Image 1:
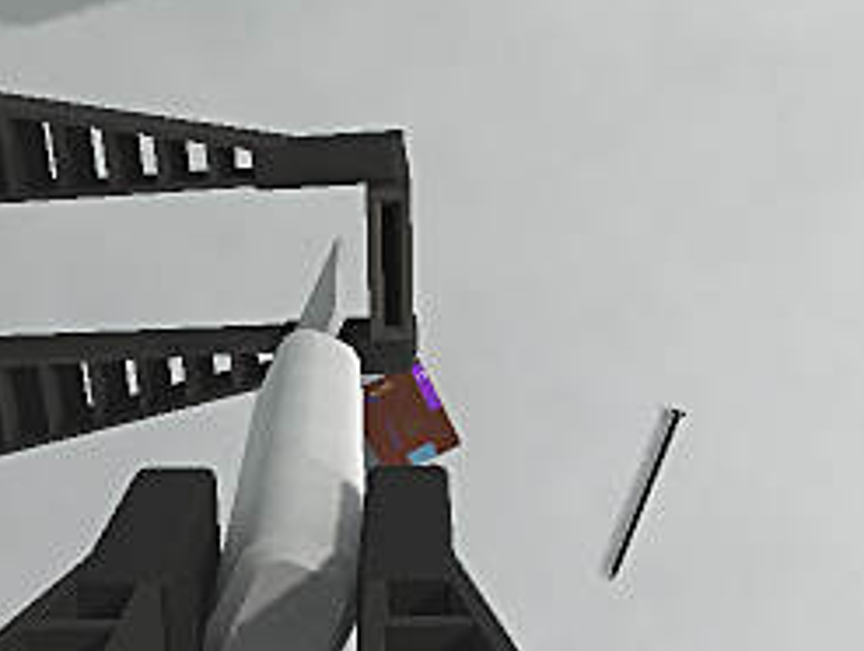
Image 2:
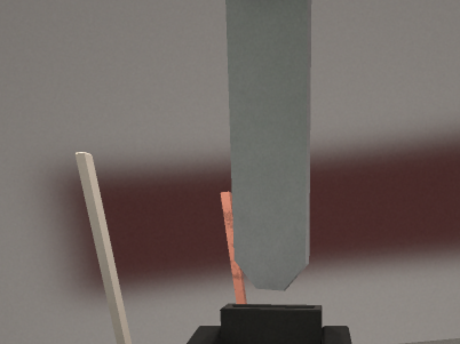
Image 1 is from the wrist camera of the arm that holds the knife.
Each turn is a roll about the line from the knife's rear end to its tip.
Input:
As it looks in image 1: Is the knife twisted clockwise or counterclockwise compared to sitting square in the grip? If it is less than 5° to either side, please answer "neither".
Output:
Clockwise

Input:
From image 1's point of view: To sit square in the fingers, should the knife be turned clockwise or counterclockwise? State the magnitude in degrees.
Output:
Counterclockwise, 26°

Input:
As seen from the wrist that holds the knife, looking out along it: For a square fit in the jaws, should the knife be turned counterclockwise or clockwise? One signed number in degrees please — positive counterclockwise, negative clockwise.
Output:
26
